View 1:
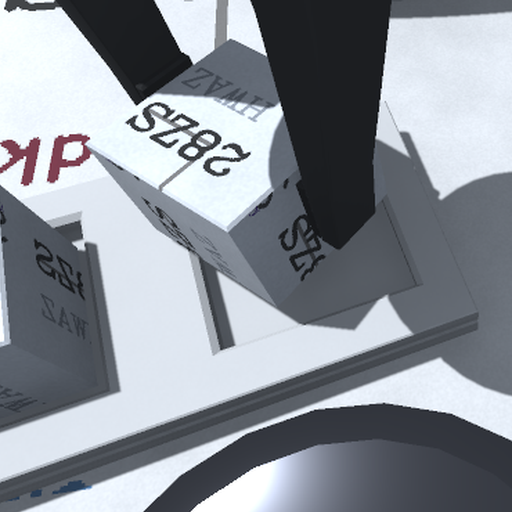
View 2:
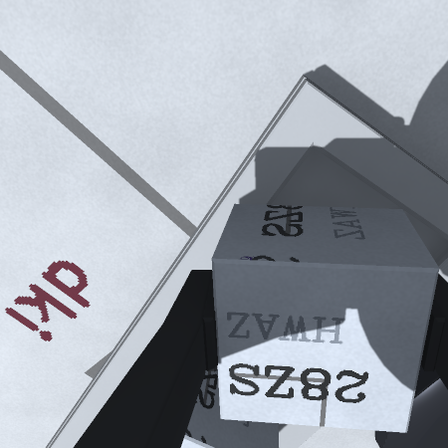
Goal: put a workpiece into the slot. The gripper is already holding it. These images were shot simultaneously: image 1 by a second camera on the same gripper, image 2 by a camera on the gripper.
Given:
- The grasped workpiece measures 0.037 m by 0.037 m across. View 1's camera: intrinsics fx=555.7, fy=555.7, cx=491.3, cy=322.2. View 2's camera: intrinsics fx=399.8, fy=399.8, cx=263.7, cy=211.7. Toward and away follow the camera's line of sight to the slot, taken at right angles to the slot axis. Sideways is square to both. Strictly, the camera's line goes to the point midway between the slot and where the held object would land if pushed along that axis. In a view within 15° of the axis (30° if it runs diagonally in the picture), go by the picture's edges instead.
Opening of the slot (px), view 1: [294, 233]
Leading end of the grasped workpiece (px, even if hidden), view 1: [275, 212]
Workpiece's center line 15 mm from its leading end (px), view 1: [250, 165]
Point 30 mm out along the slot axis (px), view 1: [249, 145]
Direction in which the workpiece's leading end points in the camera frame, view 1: [-0.01, 0.48, 0.88]
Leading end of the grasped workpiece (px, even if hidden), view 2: [312, 277]
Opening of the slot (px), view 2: [331, 270]
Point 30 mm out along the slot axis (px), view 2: [355, 362]
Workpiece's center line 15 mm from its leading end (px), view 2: [315, 315]
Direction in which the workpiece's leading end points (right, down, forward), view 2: [0.08, -0.38, 0.92]
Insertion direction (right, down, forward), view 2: [0.01, -0.43, 0.90]
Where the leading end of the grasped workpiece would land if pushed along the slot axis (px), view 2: [311, 268]
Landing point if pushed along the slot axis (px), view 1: [280, 221]
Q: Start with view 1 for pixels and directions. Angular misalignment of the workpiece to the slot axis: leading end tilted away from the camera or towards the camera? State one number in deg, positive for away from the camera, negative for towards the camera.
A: -5
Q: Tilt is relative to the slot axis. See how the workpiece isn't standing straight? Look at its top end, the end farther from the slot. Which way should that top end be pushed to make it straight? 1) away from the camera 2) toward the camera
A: 2
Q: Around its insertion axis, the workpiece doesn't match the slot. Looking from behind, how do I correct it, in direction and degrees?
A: Clockwise by 34°
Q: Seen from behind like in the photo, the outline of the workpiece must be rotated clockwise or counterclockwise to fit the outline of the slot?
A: clockwise
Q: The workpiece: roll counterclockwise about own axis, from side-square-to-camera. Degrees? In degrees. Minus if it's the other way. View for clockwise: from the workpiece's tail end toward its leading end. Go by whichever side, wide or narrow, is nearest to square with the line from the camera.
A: 26
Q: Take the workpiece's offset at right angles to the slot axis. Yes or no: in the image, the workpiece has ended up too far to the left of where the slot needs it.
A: Yes
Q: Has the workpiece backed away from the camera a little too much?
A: Yes
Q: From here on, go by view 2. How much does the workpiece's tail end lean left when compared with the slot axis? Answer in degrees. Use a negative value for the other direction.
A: 4
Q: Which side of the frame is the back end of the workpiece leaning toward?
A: Left
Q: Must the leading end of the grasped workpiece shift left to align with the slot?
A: No
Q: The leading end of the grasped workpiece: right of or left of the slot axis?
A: Left
